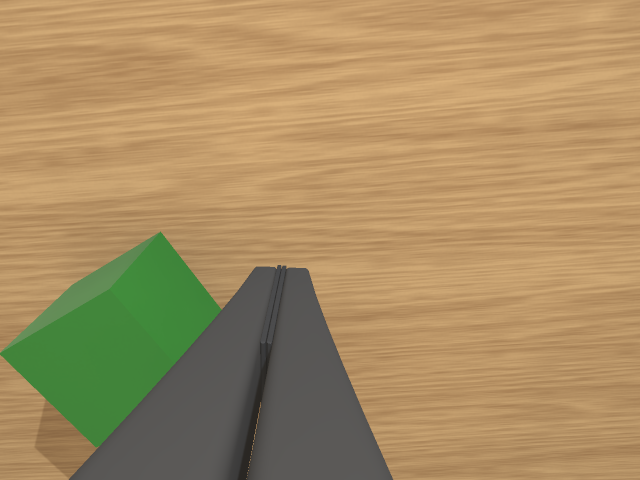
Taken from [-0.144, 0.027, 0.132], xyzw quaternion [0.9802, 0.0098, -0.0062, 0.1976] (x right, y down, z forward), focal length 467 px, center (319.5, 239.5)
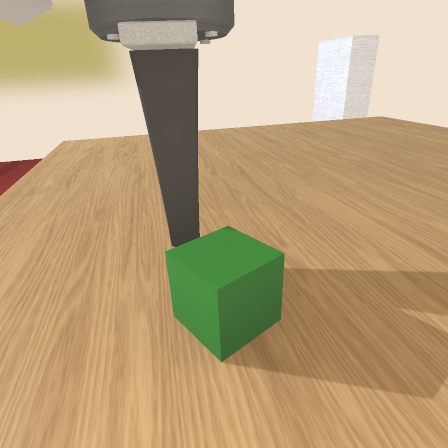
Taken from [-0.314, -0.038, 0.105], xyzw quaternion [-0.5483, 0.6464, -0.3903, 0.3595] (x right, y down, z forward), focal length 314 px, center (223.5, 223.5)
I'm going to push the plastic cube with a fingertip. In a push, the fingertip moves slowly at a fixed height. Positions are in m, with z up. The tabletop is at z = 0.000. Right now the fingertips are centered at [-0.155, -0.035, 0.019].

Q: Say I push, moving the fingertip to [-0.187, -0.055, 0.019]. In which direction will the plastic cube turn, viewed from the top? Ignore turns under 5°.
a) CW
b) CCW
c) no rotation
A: a

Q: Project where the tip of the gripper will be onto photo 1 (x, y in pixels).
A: [172, 349]

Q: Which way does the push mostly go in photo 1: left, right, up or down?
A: left

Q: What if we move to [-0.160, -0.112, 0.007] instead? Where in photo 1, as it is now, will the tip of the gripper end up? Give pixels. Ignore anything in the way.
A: [273, 460]

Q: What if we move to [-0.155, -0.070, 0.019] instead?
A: [283, 391]
